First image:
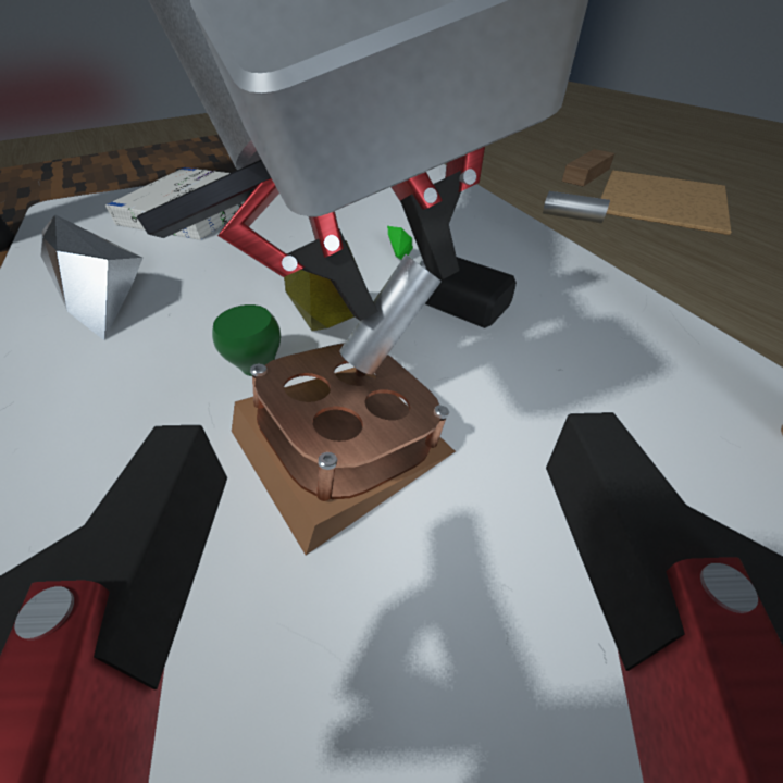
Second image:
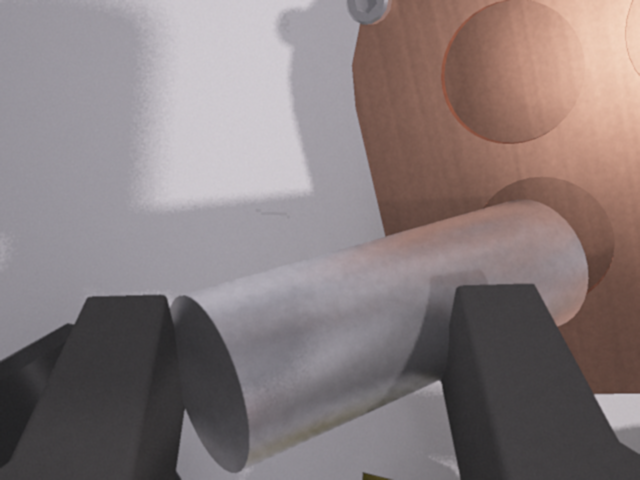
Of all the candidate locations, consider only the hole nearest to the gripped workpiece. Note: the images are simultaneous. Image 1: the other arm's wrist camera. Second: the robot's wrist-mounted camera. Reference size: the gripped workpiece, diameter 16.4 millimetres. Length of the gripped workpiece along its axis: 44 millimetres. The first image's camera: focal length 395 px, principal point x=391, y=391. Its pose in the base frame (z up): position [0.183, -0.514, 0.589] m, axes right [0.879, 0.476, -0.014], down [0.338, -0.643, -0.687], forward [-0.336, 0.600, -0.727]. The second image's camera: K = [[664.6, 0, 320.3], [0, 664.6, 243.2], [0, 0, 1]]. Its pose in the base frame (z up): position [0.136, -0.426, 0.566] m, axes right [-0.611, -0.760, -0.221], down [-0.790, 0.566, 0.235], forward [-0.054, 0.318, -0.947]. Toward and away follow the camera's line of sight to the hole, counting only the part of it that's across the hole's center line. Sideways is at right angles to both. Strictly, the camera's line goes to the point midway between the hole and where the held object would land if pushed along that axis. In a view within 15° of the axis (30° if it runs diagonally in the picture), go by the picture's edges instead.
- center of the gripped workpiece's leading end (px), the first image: x=357, y=361
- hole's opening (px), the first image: x=355, y=372
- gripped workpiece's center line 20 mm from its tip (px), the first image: x=385, y=320
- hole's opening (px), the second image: x=541, y=242
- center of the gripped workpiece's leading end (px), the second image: x=529, y=264
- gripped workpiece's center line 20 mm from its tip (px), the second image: x=407, y=309
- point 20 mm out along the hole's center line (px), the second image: x=513, y=295
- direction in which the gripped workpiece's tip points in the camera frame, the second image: [0.82, -0.23, 0.52]
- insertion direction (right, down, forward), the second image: [0.43, -0.27, 0.86]
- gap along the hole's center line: 4.3 mm
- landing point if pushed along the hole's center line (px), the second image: x=534, y=254
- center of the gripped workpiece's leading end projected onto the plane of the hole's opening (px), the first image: x=356, y=369
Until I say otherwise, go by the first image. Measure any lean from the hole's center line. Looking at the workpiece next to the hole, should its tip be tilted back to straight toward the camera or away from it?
Its tip should be tilted back away from the camera.
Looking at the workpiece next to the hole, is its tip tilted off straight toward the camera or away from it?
Its tip is tilted off toward the camera.
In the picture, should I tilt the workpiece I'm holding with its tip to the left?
No
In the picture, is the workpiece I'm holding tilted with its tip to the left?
Yes
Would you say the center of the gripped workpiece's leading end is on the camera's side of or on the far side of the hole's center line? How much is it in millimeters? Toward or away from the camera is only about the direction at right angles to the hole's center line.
1.8 mm to the far side
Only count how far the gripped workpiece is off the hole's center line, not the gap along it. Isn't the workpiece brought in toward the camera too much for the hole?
No
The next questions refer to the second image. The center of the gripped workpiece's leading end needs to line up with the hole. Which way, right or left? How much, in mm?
0.0 mm
